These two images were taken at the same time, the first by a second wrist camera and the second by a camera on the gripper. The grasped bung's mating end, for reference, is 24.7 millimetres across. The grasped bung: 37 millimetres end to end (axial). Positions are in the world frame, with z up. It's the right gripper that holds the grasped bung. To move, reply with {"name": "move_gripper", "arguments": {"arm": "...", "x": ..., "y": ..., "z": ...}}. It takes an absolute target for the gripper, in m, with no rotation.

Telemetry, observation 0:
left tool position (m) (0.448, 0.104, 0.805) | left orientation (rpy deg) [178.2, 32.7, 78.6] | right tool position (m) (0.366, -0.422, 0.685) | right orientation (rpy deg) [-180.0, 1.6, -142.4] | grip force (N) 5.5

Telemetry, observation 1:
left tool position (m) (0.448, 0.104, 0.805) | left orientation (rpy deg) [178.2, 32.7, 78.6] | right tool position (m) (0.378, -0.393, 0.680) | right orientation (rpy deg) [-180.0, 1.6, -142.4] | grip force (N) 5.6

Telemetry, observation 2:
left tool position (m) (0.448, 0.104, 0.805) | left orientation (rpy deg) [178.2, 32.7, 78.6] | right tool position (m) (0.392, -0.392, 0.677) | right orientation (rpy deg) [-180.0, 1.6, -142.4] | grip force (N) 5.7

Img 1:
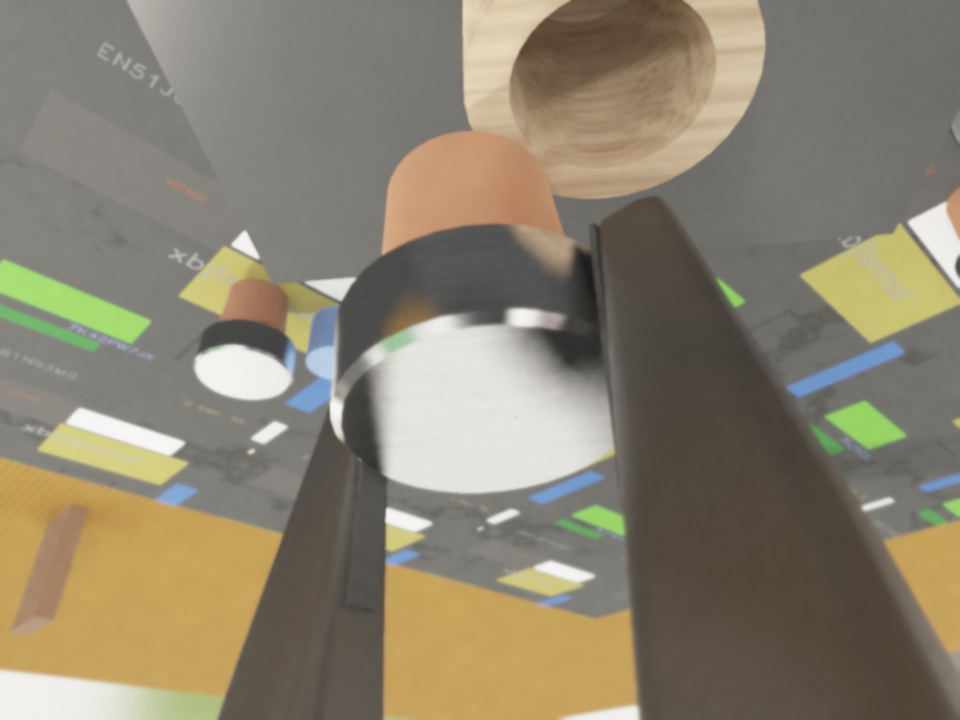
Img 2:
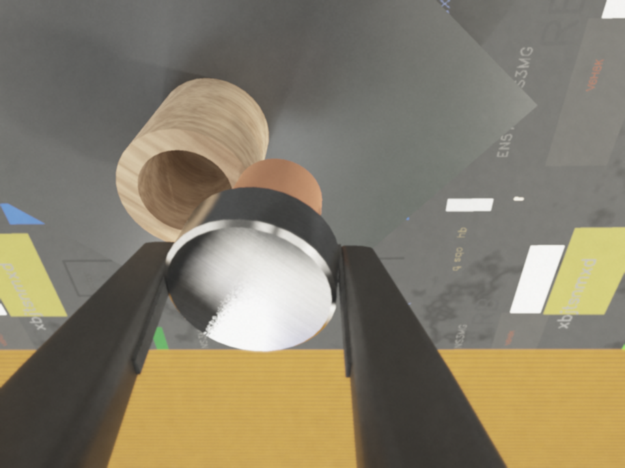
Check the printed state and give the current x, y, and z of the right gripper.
(0.392, -0.392, 0.677)

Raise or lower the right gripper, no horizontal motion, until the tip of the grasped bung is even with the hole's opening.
{"name": "move_gripper", "arguments": {"arm": "right", "x": 0.392, "y": -0.392, "z": 0.676}}

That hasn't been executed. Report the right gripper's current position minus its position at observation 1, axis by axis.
(0.014, 0.001, -0.003)

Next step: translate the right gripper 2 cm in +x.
{"name": "move_gripper", "arguments": {"arm": "right", "x": 0.412, "y": -0.392, "z": 0.677}}

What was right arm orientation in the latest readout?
[-180.0, 1.6, -142.4]
